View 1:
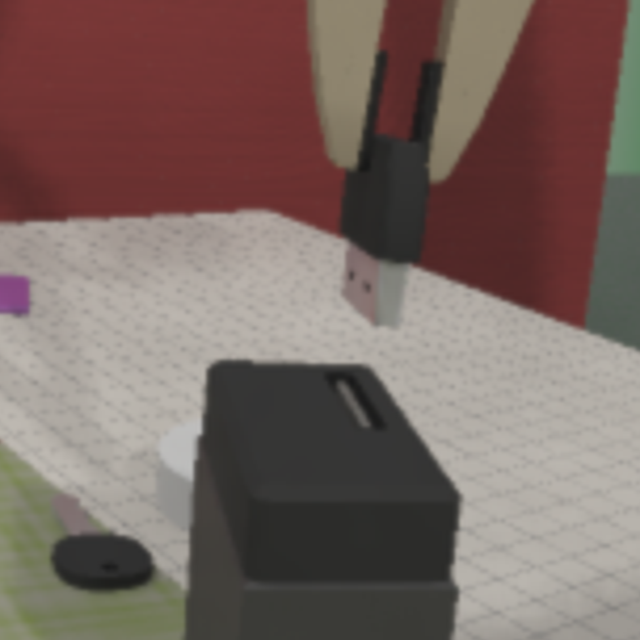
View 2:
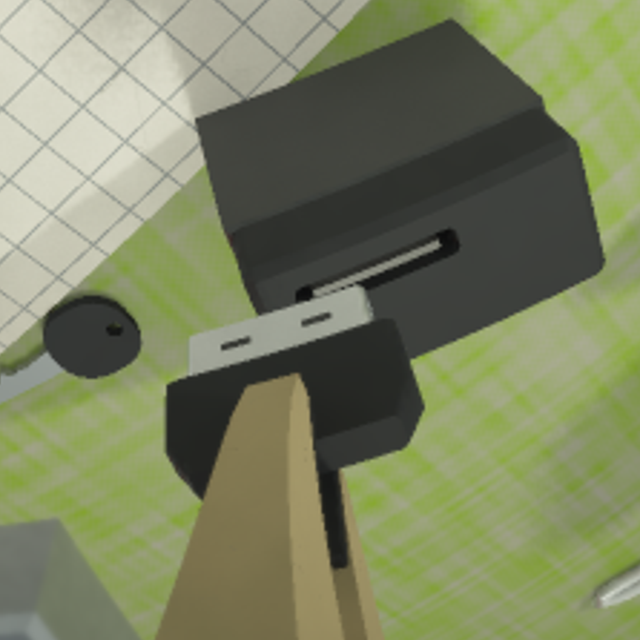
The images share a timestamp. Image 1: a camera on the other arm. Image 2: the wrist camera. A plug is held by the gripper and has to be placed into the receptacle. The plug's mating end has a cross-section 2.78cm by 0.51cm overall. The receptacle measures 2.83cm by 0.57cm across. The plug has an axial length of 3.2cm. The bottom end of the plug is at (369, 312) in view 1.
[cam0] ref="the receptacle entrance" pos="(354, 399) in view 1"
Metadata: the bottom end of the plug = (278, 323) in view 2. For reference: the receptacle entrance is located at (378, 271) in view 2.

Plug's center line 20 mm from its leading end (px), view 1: (382, 202)
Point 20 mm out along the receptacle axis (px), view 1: (366, 286)
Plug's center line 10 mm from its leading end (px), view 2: (284, 362)
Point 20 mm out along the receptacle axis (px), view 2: (415, 340)
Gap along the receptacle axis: 10.6 mm
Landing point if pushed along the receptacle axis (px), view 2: (266, 286)
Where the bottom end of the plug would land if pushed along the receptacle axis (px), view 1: (363, 367)
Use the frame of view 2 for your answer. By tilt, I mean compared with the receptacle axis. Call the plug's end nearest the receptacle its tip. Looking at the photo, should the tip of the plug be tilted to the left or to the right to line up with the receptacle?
To the left.
